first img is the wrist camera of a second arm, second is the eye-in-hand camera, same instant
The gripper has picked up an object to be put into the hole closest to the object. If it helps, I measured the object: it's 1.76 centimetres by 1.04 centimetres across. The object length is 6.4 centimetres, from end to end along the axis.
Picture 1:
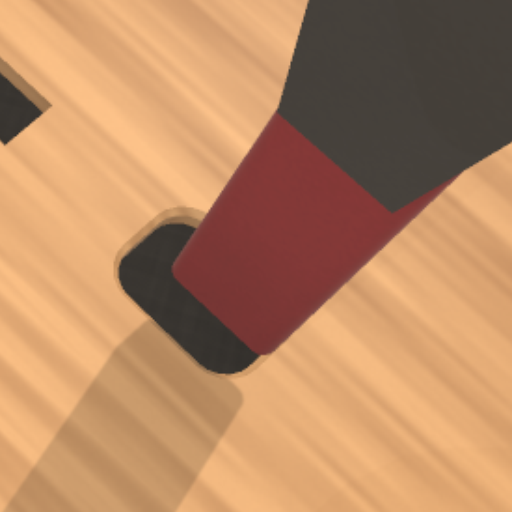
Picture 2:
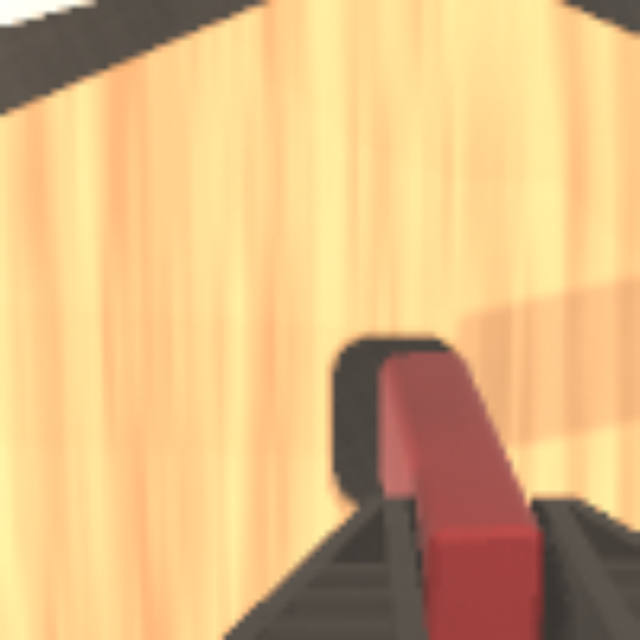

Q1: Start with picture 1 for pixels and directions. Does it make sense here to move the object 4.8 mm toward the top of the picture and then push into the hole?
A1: Yes. It's already straight, so go ahead.
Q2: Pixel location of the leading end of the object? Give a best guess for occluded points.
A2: [239, 292]
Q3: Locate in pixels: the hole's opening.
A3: [205, 290]
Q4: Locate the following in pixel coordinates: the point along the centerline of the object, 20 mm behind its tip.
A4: [291, 230]
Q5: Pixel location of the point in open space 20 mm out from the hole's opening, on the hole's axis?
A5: [254, 229]
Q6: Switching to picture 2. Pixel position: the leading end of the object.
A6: [423, 421]
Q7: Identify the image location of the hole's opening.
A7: [398, 427]
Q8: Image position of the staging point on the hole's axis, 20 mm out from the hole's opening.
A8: [403, 475]
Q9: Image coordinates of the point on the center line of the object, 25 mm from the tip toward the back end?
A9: [443, 485]
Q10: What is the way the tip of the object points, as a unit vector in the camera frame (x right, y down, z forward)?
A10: [-0.04, -0.24, 0.97]
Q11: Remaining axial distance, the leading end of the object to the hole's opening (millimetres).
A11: 10.9 mm
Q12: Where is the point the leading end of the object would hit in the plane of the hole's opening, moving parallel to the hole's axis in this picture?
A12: [420, 398]
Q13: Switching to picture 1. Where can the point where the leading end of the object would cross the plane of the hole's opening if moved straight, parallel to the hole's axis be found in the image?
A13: [212, 322]
